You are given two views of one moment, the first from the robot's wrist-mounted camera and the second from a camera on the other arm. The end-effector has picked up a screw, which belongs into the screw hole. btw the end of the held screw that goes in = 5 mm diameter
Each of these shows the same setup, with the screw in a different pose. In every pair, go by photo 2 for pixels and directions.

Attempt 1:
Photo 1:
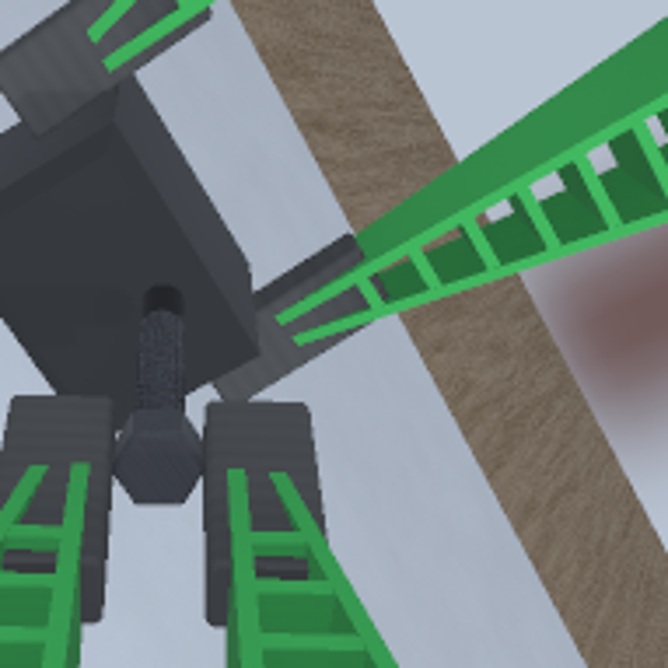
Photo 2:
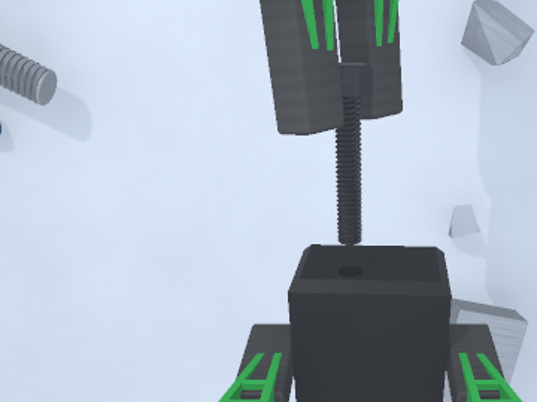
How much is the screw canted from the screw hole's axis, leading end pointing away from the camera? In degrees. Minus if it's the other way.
0.0
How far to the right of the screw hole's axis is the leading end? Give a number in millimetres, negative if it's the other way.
0.0
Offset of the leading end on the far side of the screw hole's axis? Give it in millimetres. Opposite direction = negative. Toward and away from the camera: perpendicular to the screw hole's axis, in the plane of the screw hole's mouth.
0.0
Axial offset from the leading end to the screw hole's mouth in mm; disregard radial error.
6.6 mm

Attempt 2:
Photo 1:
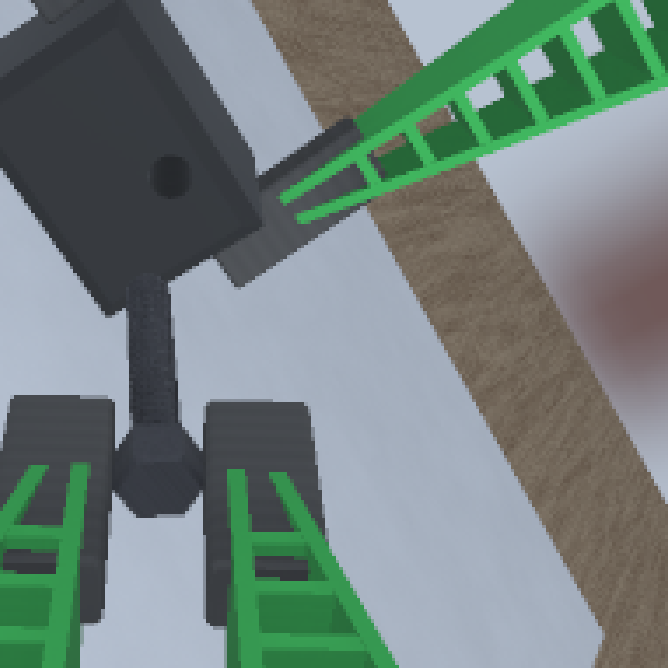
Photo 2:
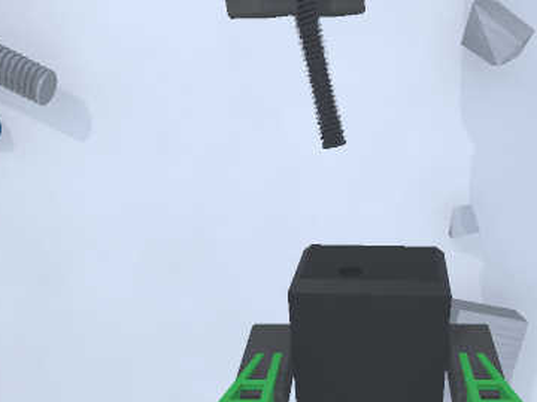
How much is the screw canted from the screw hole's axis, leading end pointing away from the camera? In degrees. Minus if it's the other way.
-5.0
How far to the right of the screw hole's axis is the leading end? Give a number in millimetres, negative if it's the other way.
-2.6
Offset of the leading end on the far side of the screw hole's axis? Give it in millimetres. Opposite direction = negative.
+5.0
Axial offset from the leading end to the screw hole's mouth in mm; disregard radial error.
23.9 mm

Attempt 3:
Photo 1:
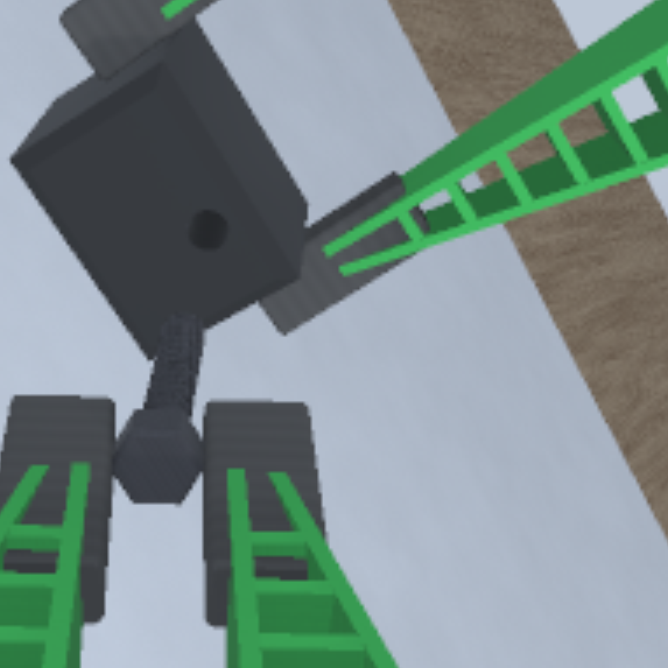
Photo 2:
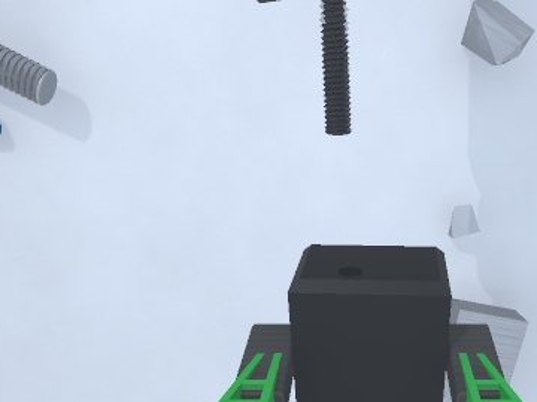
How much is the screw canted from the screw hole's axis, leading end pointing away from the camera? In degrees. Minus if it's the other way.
+1.9
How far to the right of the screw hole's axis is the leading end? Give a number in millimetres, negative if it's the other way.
-1.8
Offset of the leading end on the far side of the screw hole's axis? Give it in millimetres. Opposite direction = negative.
+1.4
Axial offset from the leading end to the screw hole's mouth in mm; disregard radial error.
27.0 mm
